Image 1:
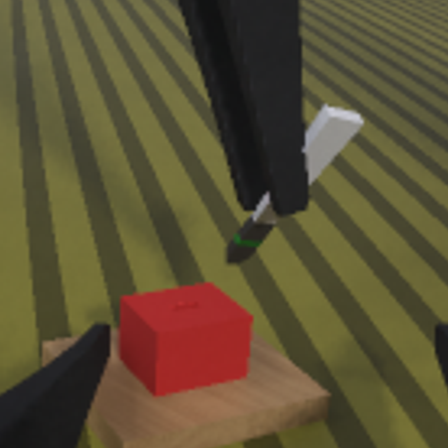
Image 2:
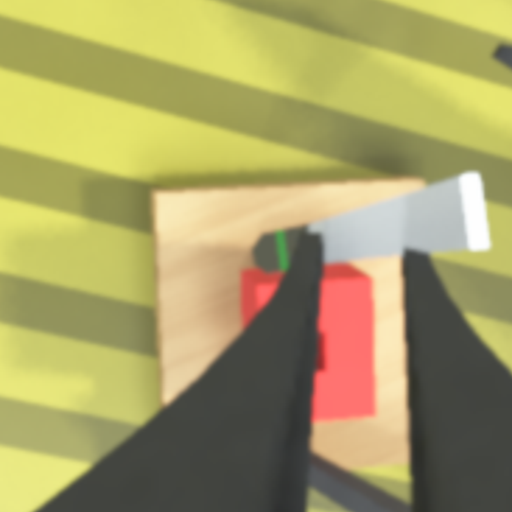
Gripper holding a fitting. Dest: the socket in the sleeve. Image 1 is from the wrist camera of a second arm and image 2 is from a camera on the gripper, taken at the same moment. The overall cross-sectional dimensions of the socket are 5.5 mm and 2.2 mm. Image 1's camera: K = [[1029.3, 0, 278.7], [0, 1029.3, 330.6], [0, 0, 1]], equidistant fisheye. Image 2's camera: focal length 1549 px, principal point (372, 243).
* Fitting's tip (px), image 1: (230, 263)
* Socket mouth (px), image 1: (186, 306)
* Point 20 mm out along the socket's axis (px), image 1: (193, 202)
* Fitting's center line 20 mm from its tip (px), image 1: (284, 192)
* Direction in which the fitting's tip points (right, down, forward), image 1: [-0.52, 0.61, 0.59]
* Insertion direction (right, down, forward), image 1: [-0.10, 0.89, 0.44]
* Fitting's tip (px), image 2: (254, 256)
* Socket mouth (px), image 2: (318, 352)
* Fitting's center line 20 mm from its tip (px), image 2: (356, 235)
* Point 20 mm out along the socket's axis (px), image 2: (356, 387)
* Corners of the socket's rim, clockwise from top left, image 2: (309, 332), (325, 331), (326, 371), (310, 372)
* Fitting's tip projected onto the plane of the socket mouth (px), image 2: (250, 252)
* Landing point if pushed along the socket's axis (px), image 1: (229, 277)
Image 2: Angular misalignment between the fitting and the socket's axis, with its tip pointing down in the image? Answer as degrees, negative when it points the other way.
+14
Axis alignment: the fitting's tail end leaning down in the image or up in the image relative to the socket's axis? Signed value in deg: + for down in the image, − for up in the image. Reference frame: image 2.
-14
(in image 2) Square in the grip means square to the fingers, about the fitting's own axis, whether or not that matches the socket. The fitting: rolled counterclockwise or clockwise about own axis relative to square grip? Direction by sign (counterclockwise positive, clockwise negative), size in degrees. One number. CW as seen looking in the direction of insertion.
+10
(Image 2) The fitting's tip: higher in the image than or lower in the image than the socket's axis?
Higher
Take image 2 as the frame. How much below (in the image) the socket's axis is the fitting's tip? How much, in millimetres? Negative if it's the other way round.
-13.9
